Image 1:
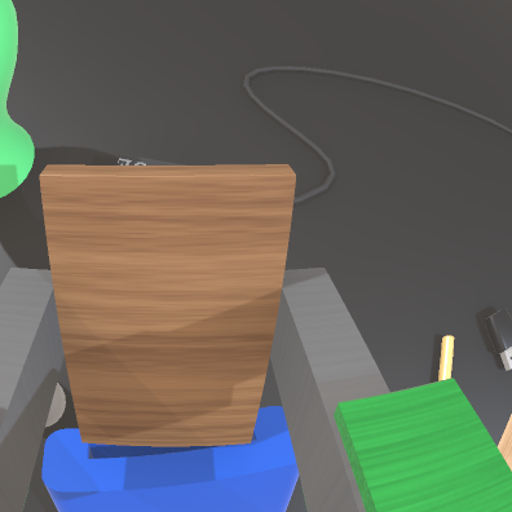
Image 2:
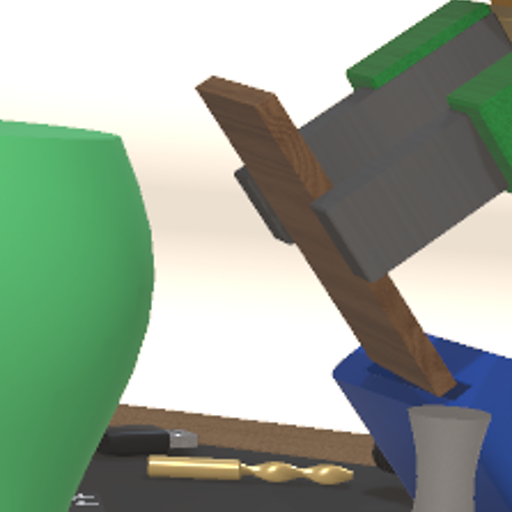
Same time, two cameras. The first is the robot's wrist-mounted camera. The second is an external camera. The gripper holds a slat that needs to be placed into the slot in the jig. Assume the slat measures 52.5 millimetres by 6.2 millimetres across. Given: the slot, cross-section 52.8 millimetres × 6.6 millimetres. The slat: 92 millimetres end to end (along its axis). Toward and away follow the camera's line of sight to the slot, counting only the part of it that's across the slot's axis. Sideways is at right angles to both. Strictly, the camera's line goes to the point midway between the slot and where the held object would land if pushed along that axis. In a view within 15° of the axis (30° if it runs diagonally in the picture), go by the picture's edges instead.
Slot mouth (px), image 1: (171, 444)
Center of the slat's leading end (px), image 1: (166, 439)
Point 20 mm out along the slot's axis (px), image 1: (169, 408)
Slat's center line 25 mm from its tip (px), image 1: (166, 391)
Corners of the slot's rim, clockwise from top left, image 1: (88, 442), (250, 424), (255, 439), (88, 458)
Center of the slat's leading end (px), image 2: (412, 372)
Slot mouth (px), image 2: (416, 377)
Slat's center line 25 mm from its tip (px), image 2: (366, 299)
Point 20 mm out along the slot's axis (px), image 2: (380, 321)
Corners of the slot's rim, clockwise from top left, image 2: (364, 369), (381, 356), (471, 385), (454, 400)
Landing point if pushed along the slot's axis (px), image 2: (417, 379)
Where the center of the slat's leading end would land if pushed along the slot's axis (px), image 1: (166, 443)

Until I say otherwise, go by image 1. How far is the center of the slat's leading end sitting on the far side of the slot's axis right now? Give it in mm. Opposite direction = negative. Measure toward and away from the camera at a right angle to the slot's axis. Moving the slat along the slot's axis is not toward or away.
0.4

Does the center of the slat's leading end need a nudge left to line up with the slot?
No

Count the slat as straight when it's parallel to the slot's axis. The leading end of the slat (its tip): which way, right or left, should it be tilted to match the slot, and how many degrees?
Right, 2°

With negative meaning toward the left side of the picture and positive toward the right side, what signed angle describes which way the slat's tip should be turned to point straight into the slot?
+2°

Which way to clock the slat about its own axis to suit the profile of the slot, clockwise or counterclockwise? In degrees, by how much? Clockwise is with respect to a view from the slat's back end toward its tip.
7° counterclockwise

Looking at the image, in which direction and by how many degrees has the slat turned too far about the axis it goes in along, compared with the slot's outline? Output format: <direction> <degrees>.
clockwise 7

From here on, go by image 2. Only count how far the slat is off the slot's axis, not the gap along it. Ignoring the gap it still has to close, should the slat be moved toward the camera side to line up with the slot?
No

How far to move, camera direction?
1.7 mm away from the camera.
